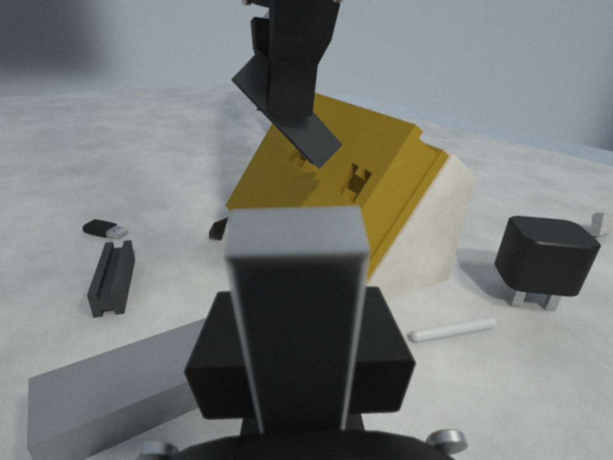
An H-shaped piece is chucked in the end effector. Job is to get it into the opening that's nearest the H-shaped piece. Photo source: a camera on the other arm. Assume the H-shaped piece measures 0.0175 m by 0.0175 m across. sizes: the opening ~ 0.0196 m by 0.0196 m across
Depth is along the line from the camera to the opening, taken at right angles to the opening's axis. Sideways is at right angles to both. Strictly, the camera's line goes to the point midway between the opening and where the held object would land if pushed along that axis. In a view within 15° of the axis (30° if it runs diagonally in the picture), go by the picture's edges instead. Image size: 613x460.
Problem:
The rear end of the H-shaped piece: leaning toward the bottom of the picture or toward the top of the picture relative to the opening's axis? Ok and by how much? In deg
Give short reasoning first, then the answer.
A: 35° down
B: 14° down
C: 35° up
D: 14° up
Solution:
Tip at [325, 154]
50 mm back along its center line: [261, 84]
If it were straight, that would be at [254, 107]
The difference has a component of 24.7 px toward the top of the picture
At about 2.11 px/mm, that's 24.7 / 2.11 = 11.7 mm
Its rear end leans asin(11.7 / 50) = 14° that way, so its tip points toward the bottom of the picture
=> D
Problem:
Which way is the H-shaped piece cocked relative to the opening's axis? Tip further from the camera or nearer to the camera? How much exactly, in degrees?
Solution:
16° nearer
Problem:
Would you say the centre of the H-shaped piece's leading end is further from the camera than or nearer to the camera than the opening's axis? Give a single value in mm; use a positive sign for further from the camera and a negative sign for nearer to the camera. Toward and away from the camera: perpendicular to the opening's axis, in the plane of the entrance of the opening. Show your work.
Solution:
Tip at [325, 154], opening at [352, 182]
Gap along the axis ≈ 23.4 mm
Pushed straight in, it lands at [352, 171]
Its miss has a component of 5.8 px further from the camera
Scale that way ≈ 1.14 px/mm
Offset = 5.8 / 1.14 = 5.1 mm
=> 5.1
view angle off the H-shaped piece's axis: 71°
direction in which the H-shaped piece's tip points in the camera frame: [0.66, 0.63, 0.41]
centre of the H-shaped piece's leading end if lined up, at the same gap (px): [325, 165]
